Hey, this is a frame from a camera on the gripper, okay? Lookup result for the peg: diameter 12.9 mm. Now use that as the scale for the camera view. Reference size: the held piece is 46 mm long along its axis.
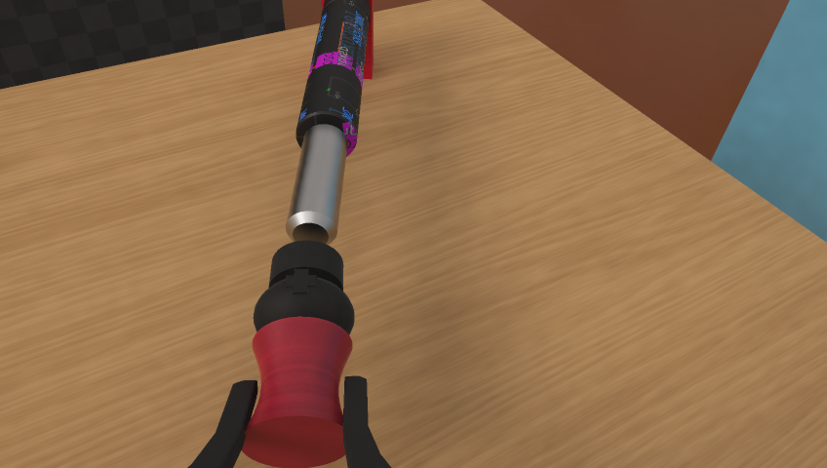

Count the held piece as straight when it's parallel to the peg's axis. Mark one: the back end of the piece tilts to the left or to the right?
right

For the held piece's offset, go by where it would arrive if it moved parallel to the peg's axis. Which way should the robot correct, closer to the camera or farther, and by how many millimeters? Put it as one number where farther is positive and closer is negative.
-2.0 mm

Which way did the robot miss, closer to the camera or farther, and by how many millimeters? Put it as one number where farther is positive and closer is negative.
+2.0 mm
